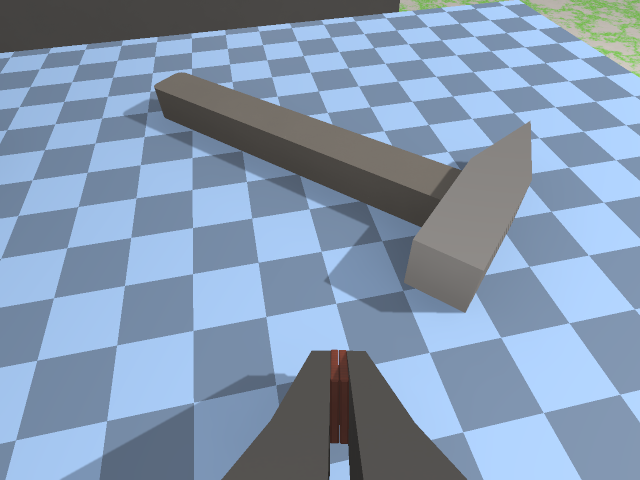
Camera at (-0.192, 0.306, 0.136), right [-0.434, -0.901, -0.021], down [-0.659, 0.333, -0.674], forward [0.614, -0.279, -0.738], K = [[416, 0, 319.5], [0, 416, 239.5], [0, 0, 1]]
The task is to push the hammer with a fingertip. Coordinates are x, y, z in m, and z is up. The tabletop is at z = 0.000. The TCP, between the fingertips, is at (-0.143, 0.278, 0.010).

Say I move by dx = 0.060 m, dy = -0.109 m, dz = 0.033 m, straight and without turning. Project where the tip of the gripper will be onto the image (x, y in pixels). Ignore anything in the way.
(503, 107)

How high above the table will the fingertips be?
0.043 m

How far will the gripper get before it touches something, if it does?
About 0.048 m
